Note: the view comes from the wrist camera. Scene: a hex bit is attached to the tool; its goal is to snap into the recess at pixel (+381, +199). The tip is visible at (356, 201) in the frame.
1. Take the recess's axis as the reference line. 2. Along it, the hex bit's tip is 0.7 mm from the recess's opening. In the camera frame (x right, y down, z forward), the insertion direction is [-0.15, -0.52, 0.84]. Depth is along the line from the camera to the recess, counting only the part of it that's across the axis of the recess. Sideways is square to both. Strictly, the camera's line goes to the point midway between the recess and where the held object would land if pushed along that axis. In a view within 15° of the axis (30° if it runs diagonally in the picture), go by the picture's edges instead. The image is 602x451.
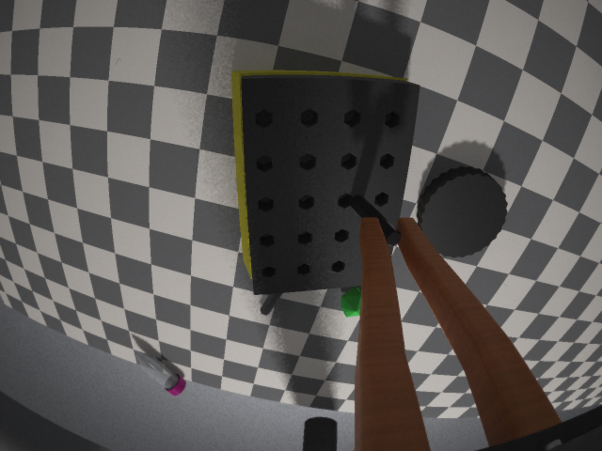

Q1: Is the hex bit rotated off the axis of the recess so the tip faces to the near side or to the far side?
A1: near side
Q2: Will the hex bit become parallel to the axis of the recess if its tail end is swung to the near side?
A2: yes
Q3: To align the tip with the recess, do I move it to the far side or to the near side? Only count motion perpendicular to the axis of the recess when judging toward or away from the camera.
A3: far side
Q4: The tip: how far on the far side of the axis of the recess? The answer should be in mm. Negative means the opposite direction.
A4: -9.1
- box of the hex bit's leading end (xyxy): [350, 195, 361, 206]
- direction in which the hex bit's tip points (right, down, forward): [-0.31, -0.50, 0.81]
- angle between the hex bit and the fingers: 18.3 degrees
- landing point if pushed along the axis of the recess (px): (356, 200)
